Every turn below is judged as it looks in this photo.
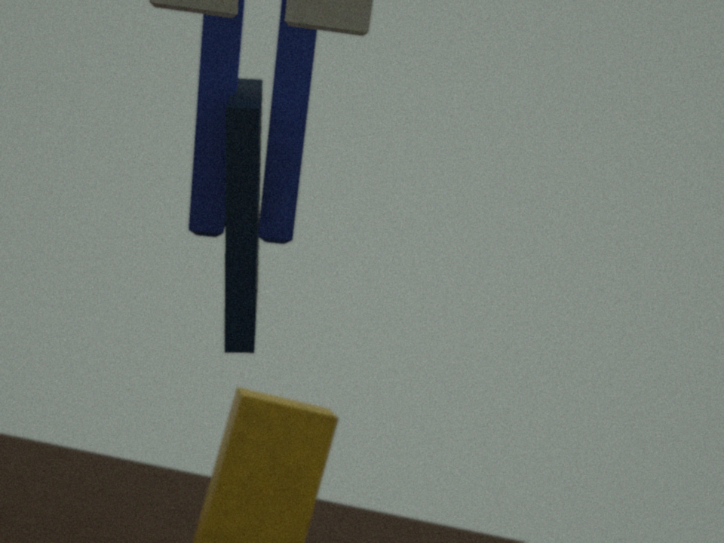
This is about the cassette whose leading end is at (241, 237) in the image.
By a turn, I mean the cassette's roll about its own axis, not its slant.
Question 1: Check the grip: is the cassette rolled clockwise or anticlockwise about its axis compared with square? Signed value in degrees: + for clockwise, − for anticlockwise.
-4
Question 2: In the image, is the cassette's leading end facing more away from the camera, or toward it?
Toward
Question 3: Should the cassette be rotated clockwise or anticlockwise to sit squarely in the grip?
Clockwise
